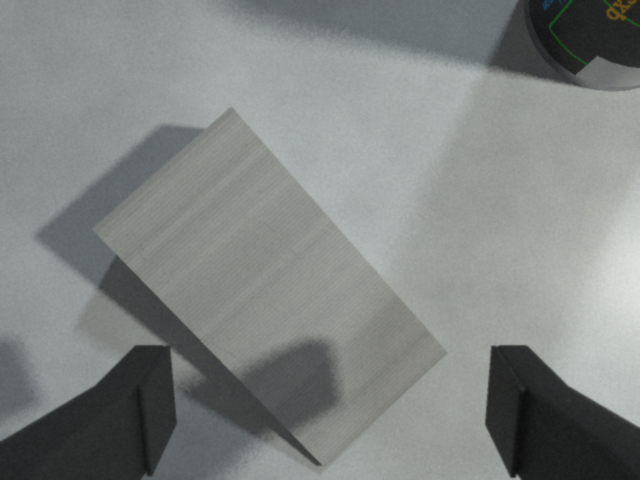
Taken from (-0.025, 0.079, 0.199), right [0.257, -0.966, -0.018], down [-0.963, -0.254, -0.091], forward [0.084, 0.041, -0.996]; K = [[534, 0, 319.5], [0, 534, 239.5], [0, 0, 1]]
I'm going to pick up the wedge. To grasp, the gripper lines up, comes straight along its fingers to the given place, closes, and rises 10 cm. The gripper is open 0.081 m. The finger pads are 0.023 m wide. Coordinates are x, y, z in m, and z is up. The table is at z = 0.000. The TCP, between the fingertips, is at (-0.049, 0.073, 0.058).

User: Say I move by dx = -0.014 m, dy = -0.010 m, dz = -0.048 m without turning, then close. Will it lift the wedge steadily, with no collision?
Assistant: No.

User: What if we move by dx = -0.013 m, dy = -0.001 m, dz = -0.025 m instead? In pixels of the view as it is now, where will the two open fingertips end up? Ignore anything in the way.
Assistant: (187, 414) and (455, 414)

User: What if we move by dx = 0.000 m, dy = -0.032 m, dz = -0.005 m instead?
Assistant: (293, 413) and (599, 413)
